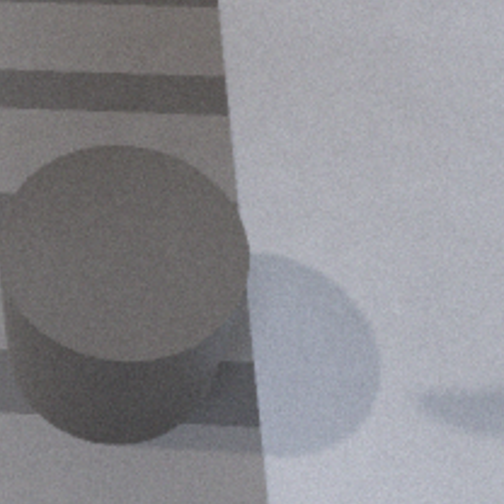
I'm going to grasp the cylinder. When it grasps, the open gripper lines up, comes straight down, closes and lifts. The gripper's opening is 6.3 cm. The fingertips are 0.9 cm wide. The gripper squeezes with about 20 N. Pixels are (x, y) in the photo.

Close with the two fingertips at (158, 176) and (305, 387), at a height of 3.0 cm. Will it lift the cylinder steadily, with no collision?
No
